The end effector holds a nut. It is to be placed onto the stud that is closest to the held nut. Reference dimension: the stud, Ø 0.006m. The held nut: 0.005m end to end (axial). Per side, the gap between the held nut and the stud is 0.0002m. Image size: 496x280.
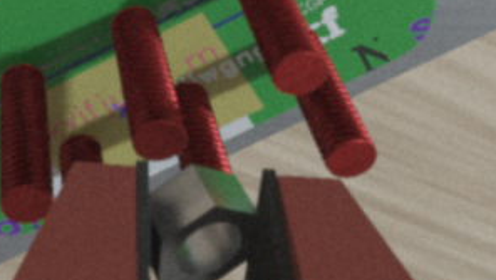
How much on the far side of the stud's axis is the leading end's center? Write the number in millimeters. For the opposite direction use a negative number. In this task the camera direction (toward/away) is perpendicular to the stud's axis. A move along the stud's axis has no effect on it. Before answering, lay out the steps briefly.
Leading end at (185, 204), stud at (160, 142)
Gap along the axis ≈ 7.6 mm
Pushed straight on, it lands at (171, 143)
Its miss has a component of 3.2 px to the far side
Scale that way ≈ 6.88 px/mm
Offset = 3.2 / 6.88 = 0.5 mm
Answer: 0.5
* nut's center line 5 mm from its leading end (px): (208, 248)
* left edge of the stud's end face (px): (132, 149)
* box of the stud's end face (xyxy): [132, 122, 187, 162]
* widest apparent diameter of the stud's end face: 55 px
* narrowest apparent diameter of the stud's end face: 40 px
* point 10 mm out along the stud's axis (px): (178, 226)
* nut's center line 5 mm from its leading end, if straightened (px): (196, 251)
